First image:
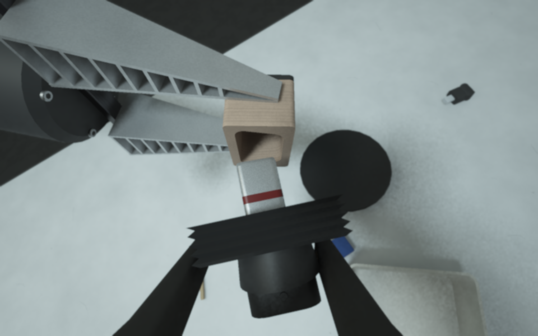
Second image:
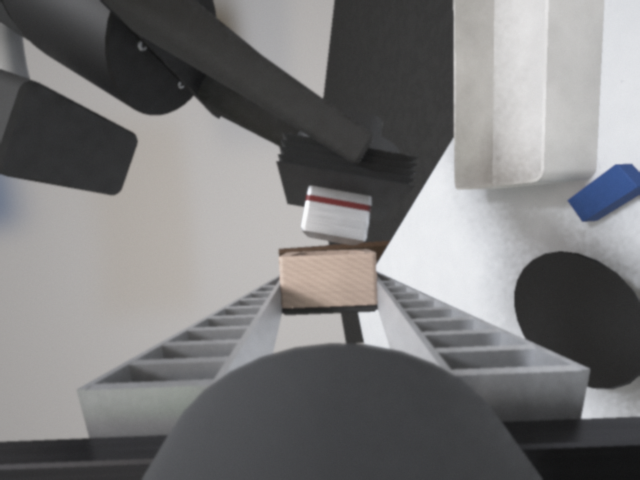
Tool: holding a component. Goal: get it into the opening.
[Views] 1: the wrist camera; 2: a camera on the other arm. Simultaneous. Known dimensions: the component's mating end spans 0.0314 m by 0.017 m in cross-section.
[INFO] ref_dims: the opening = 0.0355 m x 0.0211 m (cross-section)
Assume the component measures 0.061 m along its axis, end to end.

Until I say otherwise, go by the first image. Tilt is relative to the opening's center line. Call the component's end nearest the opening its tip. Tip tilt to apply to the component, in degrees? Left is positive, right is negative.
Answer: -13.3°

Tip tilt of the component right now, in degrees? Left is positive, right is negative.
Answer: +13.3°

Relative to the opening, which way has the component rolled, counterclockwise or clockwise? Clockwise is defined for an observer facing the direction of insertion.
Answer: Counterclockwise

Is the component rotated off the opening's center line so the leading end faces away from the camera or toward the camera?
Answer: Toward

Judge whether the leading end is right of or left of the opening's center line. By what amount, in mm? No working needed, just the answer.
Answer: 1.3 mm left

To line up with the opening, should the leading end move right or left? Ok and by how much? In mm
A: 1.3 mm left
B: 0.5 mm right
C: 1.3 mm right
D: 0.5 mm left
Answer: C

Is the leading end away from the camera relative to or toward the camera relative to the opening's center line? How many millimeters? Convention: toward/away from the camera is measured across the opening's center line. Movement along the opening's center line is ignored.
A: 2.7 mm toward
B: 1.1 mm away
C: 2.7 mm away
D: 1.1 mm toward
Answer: C

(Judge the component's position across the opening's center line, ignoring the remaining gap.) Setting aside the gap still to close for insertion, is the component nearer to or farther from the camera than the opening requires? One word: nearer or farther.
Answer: farther

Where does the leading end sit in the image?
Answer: [256, 165]

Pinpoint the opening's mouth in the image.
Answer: [260, 149]

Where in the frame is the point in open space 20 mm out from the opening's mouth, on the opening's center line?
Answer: [259, 190]

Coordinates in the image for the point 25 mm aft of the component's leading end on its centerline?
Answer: [267, 217]

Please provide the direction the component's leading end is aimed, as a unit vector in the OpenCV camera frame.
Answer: [-0.21, -0.96, 0.17]

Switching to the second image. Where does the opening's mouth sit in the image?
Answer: [327, 252]

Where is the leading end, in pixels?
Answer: [332, 238]

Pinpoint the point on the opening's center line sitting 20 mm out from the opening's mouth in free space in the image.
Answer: [325, 212]

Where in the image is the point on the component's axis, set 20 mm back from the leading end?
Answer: [338, 200]

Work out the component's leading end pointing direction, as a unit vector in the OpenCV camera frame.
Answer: [-0.17, 0.97, -0.20]

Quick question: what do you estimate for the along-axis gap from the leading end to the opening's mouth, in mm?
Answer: 7.0

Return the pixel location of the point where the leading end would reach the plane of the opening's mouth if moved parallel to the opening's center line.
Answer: [332, 252]

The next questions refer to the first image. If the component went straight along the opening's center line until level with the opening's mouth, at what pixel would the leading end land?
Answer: [257, 151]
